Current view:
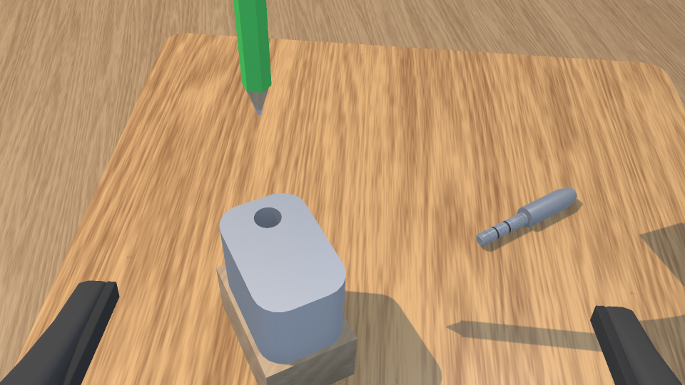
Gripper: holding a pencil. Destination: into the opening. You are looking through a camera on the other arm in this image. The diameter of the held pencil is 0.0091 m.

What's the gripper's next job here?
It's lined up and straight, so push it straight in.
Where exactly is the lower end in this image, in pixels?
(259, 114)
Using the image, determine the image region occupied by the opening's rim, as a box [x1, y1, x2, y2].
[253, 207, 281, 228]
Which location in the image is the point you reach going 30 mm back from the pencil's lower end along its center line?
(252, 32)
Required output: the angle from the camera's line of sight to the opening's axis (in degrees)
42 deg
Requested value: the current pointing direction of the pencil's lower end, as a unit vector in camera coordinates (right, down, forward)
[-0.03, 0.69, 0.72]
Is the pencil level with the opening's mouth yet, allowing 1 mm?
no
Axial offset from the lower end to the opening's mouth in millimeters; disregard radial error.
49.7 mm
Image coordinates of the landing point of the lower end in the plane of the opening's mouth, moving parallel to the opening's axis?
(267, 217)
